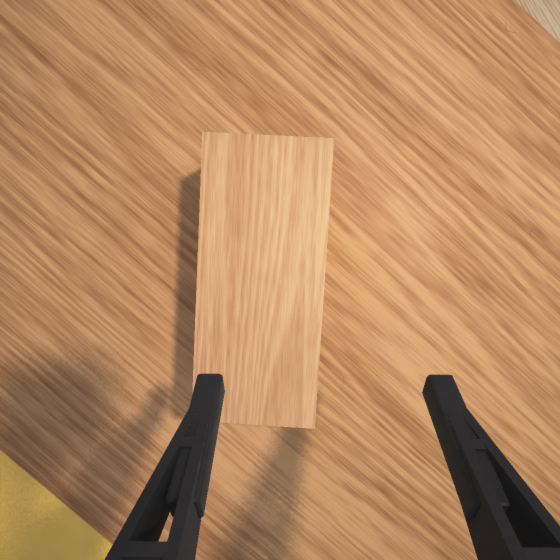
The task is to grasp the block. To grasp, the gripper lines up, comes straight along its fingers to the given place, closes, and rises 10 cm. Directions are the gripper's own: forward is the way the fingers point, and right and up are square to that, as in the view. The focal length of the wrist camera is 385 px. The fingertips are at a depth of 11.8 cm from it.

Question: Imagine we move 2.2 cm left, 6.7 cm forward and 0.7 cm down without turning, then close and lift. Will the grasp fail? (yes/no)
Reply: no

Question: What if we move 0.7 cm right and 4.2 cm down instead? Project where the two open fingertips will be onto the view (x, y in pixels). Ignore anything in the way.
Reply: (254, 458) and (420, 460)

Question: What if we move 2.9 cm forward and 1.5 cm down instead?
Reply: (238, 351) and (394, 351)

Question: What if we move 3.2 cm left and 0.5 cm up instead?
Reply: (116, 371) and (317, 372)

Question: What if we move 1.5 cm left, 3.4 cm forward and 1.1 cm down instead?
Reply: (200, 333) and (353, 333)

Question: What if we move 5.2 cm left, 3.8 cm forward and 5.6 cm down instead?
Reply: (138, 398) and (266, 398)

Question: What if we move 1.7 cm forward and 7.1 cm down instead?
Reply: (245, 458) and (381, 460)
